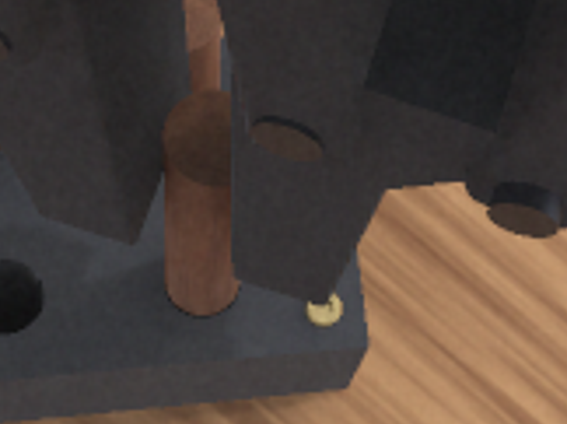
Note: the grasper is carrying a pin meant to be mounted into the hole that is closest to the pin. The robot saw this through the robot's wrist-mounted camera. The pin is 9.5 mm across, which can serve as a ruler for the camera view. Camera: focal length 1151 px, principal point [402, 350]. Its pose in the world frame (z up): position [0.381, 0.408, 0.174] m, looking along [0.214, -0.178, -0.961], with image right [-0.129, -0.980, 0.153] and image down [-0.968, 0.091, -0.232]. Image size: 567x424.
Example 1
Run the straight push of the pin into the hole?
Not yet. Swing the pin's top 2° left, pivoting on its tip. Then push it straight in.
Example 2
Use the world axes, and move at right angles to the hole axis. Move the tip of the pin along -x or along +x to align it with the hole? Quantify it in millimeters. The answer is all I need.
0.0 mm
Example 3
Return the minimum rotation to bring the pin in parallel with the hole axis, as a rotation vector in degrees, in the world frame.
[-2, 1, 0]
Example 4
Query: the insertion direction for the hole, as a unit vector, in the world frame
[0.00, 0.00, -1.00]
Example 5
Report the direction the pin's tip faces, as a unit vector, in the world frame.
[0.02, 0.04, -1.00]
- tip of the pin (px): [202, 280]
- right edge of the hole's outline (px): [240, 279]
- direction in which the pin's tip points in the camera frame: [-0.19, 0.22, 0.96]
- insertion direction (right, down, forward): [-0.15, 0.23, 0.96]
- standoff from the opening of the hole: 0.4 mm
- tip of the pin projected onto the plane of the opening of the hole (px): [202, 280]
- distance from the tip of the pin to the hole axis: 0.0 mm
